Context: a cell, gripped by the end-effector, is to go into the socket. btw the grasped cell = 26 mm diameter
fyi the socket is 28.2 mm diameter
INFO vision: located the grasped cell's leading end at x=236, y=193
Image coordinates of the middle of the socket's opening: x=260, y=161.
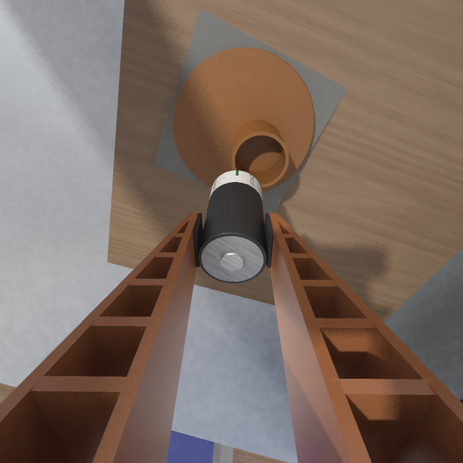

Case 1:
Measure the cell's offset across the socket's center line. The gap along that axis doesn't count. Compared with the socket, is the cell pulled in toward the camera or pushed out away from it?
Pushed out
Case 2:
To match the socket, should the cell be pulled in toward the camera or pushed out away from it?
Pulled in
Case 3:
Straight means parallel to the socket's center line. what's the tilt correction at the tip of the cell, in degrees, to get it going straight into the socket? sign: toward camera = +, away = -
-5.3°
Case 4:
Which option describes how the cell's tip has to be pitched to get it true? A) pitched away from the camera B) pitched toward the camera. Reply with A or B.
A
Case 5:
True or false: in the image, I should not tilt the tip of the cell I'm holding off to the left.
False
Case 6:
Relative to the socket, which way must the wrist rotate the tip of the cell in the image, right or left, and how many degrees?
Left, 1.6 degrees
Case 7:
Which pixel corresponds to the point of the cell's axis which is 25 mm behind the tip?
x=234, y=221
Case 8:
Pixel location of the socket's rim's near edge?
x=259, y=135
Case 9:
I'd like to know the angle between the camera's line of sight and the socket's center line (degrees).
18.7
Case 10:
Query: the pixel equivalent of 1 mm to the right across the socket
1.8
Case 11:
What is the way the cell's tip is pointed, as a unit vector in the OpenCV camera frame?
[0.05, -0.61, 0.79]
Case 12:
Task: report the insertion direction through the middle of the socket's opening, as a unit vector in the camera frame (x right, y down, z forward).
[0.03, -0.53, 0.85]
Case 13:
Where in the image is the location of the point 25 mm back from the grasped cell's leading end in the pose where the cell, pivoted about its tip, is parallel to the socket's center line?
x=235, y=217
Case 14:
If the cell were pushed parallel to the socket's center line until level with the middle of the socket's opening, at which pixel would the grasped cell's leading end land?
x=236, y=178
